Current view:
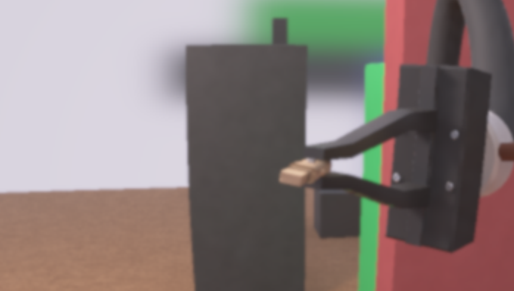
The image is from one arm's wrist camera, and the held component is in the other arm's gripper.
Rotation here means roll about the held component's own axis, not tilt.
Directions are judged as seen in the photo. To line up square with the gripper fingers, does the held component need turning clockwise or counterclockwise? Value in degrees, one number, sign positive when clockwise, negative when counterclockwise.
-7

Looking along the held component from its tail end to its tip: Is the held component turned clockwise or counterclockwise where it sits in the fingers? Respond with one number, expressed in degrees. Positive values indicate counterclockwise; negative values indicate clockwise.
7
